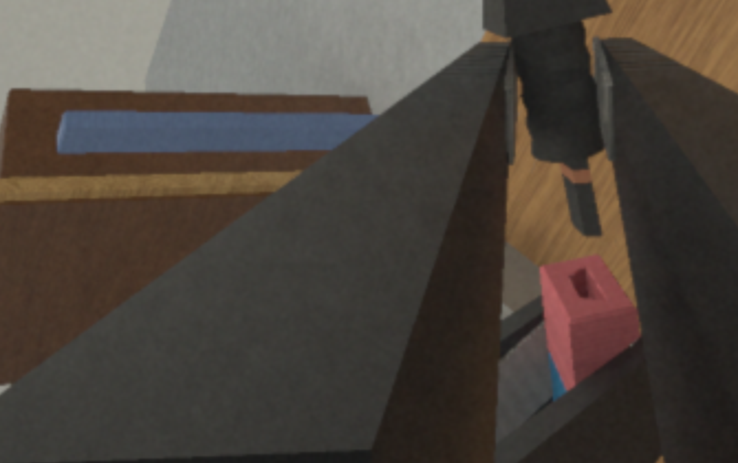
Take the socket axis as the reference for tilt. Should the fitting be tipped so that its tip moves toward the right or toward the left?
Its tip should move toward the left.

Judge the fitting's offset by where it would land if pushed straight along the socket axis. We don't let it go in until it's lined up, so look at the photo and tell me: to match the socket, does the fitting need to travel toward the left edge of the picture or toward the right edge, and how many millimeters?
Toward the left edge, 0.7 mm

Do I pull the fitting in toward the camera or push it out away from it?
Push it out away from the camera, 3.7 mm.

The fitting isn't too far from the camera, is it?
No, it isn't.

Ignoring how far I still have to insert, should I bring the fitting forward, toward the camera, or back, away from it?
I should bring it back.

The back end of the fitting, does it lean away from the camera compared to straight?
Yes

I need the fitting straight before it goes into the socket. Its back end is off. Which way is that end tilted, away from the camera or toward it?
Away from the camera.
